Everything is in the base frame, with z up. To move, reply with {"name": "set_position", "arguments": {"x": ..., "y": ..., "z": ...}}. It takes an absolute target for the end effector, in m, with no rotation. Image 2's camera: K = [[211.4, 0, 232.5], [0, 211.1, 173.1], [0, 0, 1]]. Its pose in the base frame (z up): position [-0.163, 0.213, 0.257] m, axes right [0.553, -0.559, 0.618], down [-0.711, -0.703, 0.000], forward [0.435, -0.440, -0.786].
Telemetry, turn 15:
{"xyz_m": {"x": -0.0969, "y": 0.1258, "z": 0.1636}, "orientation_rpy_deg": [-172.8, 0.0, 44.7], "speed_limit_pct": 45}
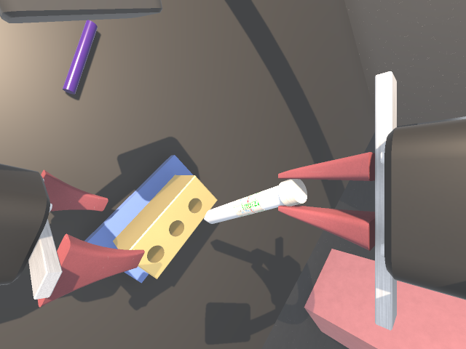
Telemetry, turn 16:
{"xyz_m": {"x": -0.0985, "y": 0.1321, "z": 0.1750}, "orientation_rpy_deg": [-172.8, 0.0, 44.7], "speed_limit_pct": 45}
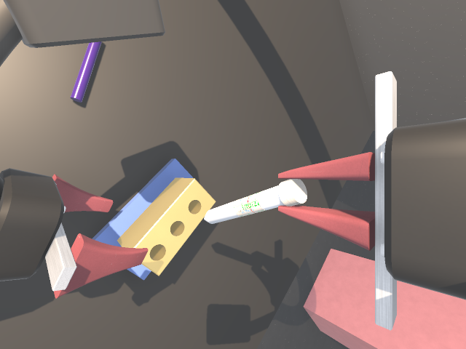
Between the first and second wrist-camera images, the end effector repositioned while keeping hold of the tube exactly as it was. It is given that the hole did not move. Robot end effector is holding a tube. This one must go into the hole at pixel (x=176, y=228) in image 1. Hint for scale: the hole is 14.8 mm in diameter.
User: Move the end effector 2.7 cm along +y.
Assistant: {"name": "set_position", "arguments": {"x": -0.0985, "y": 0.1591, "z": 0.1750}}
